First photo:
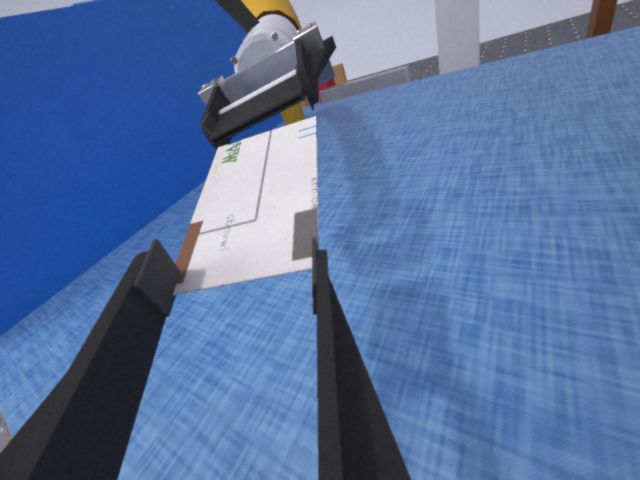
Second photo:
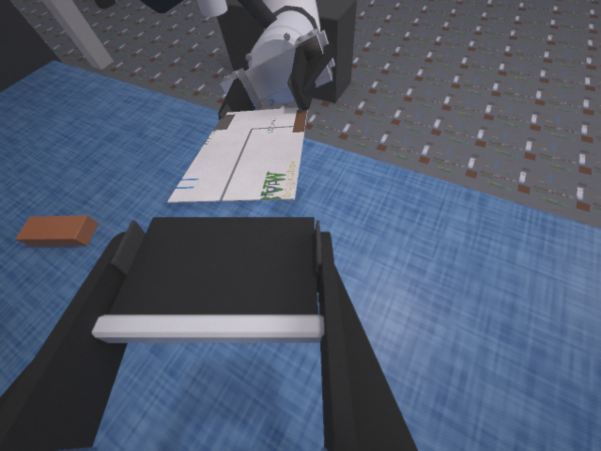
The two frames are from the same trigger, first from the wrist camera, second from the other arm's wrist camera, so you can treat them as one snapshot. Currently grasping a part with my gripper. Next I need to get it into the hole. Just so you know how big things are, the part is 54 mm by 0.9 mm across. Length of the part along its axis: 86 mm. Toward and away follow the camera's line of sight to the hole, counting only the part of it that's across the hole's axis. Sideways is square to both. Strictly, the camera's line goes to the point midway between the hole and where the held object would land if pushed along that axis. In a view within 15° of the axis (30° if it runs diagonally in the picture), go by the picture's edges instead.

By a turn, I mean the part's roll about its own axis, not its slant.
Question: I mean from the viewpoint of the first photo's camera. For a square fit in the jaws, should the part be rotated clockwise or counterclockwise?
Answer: Clockwise

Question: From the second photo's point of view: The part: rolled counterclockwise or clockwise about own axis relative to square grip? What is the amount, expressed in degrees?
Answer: 18° clockwise

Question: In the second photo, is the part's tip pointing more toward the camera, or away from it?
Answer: Toward

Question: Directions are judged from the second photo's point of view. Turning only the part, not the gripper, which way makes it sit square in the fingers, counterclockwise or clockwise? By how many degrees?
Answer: 18° counterclockwise
